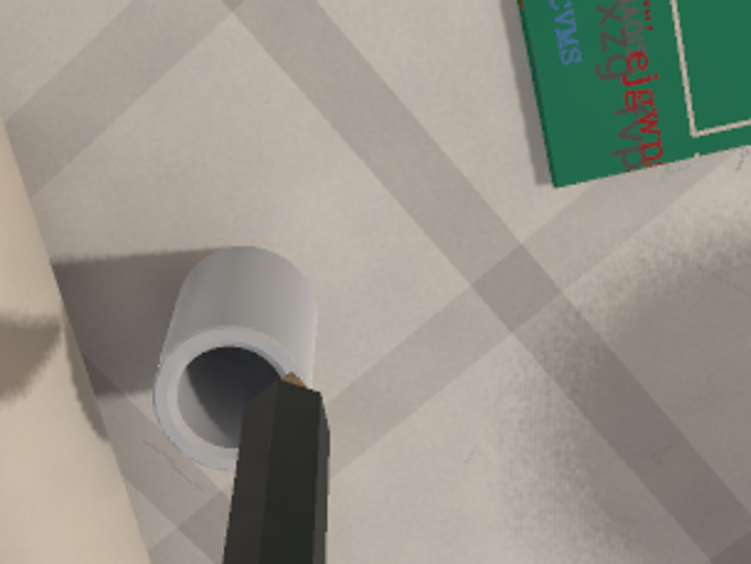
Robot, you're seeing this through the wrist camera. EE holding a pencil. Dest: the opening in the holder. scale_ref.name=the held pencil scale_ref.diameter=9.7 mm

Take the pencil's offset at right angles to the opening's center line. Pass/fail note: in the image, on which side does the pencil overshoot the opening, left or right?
Right
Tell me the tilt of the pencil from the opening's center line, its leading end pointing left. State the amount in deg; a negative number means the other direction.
1
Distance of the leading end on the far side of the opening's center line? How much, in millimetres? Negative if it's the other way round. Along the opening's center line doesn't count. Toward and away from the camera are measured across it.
-9.8
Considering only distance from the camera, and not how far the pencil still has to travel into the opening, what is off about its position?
It is too close to the camera
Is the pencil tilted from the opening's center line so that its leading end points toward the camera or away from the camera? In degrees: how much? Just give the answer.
Away, 1 degree
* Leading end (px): (291, 376)
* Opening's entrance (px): (231, 401)
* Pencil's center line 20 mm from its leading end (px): (285, 443)
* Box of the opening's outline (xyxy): [176, 349, 285, 451]
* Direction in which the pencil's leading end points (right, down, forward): [-0.06, -0.49, 0.87]
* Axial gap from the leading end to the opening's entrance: 13.2 mm
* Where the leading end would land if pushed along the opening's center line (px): (296, 336)
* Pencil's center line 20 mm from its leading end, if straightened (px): (283, 445)
